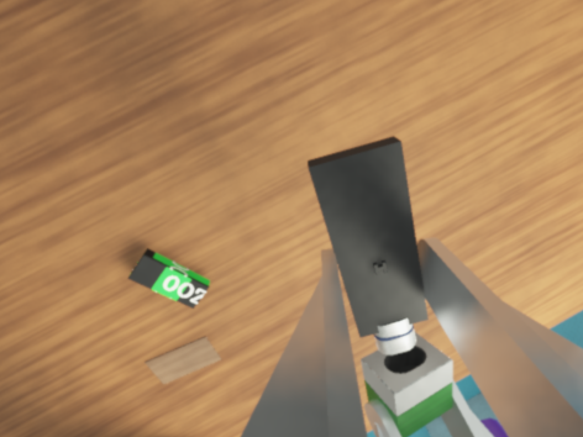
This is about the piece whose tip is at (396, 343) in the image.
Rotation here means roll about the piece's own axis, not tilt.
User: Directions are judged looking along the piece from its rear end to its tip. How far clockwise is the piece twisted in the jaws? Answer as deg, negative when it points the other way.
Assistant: 0
